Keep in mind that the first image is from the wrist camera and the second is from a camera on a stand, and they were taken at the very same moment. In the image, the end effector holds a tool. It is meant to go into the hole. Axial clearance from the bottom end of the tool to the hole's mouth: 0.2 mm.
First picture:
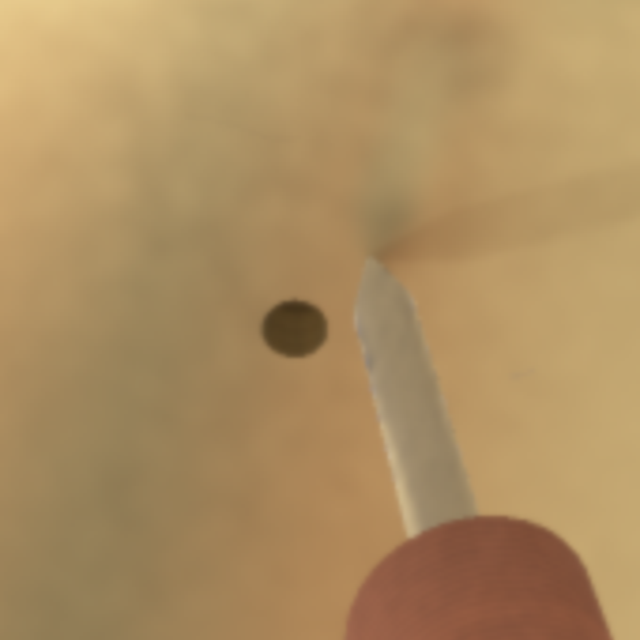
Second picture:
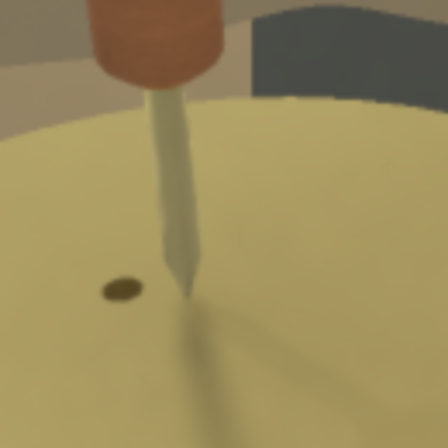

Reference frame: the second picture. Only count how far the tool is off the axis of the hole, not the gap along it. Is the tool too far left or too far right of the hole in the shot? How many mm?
Right, 6 mm
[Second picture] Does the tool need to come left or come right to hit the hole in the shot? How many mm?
Left, 6 mm
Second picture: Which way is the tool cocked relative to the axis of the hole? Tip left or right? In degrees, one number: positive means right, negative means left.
-2
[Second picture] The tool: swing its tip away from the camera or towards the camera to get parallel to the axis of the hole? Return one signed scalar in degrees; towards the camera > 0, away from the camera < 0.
9
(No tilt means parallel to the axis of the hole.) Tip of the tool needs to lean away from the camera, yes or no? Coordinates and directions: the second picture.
No
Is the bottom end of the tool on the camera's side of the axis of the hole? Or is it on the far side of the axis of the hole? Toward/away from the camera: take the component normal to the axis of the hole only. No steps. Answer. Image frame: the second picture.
camera's side
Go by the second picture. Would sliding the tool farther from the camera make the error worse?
No
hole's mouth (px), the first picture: [294, 329]
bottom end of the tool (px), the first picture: [370, 260]
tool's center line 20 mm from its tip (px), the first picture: [426, 464]
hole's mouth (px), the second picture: [122, 289]
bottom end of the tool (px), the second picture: [187, 295]
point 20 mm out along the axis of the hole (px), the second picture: [89, 120]
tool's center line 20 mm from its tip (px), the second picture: [170, 142]
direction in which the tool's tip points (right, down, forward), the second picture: [0.00, 0.71, 0.70]
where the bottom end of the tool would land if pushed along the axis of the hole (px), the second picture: [187, 297]
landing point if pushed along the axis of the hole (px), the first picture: [370, 258]
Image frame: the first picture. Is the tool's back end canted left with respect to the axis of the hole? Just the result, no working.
no
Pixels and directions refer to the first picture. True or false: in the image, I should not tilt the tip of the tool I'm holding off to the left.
True
